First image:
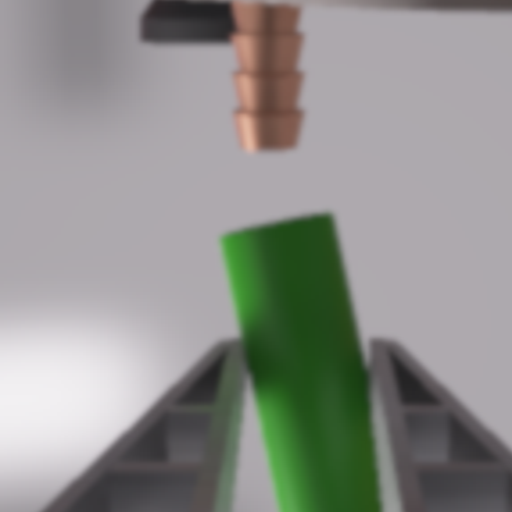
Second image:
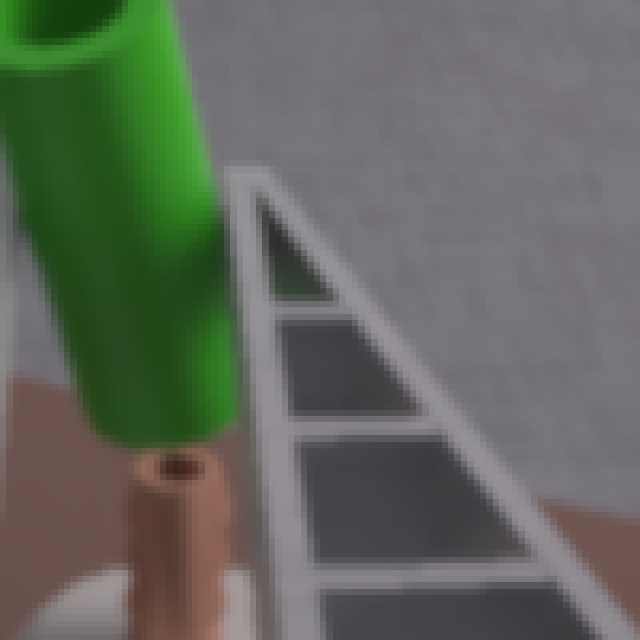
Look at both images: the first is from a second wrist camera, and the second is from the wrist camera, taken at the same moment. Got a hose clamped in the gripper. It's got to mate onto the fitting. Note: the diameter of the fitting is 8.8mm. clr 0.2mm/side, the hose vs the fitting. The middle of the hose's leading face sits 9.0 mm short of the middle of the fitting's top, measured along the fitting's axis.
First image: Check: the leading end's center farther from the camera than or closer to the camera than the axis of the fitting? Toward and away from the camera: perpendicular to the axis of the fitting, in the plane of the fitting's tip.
Closer
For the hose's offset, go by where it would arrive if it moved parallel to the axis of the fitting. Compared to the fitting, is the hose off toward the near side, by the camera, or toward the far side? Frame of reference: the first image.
Toward the near side, 2.6 mm.
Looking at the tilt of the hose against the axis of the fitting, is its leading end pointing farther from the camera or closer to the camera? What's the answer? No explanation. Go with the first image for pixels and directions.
Farther
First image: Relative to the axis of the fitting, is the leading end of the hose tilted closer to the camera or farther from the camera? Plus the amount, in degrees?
16° farther
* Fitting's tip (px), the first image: [269, 146]
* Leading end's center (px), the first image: [276, 224]
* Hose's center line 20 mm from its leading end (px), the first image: [311, 385]
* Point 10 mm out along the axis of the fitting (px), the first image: [269, 227]
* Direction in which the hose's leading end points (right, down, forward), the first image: [-0.21, -0.98, -0.04]
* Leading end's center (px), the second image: [170, 388]
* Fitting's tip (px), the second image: [178, 468]
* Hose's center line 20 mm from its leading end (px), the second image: [116, 200]
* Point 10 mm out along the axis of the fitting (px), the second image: [180, 362]
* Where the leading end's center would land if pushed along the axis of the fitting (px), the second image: [168, 485]
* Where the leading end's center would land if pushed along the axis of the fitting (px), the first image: [275, 150]
